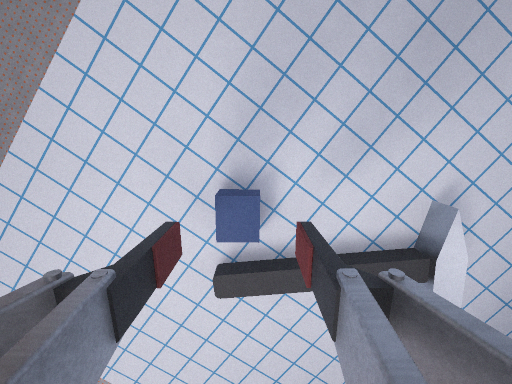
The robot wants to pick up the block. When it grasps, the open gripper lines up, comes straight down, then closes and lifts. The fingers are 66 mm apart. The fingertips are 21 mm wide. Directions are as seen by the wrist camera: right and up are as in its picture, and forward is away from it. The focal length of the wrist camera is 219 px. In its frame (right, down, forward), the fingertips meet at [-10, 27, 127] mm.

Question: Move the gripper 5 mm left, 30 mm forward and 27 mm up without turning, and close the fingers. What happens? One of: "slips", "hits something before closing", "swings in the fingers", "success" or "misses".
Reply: success

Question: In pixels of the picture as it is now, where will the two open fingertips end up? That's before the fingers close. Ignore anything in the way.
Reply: [188, 192] and [280, 192]

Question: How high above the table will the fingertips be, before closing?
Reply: 13 mm

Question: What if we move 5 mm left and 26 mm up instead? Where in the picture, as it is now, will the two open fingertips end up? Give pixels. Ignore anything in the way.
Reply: [172, 192] and [287, 192]

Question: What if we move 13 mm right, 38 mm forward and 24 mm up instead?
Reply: [215, 196] and [303, 196]
